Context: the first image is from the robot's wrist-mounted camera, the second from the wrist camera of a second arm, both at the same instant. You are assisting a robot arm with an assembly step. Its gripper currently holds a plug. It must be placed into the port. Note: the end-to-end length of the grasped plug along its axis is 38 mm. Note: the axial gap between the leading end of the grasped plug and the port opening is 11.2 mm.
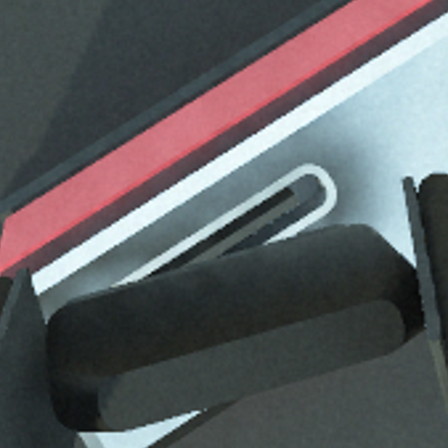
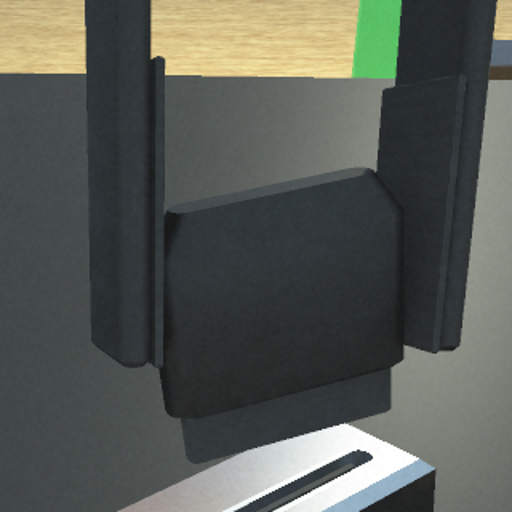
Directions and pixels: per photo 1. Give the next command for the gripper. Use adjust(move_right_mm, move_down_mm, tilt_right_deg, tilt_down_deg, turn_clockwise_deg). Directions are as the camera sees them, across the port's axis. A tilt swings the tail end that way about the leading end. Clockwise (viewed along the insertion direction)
adjust(0.1, 0.0, -1, -2, -17)
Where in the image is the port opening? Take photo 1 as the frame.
(203, 260)
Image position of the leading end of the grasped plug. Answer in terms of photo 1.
(209, 277)
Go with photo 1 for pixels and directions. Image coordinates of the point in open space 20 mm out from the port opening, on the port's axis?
(217, 293)
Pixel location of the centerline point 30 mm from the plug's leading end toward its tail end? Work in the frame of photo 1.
(242, 344)
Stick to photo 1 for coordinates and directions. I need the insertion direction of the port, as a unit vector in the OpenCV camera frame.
[-0.12, 0.02, 0.99]
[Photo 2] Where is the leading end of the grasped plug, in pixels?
(290, 432)
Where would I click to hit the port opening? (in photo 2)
(292, 491)
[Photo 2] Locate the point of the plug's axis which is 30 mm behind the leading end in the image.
(276, 244)
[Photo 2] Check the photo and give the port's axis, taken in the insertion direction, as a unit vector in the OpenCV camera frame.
[0.10, 0.85, 0.52]
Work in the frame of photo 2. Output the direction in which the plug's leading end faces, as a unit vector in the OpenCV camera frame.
[0.13, 0.86, 0.49]
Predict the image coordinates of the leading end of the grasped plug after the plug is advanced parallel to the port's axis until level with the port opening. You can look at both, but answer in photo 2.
(293, 491)
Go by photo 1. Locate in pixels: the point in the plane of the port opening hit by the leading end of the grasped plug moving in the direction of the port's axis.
(202, 259)
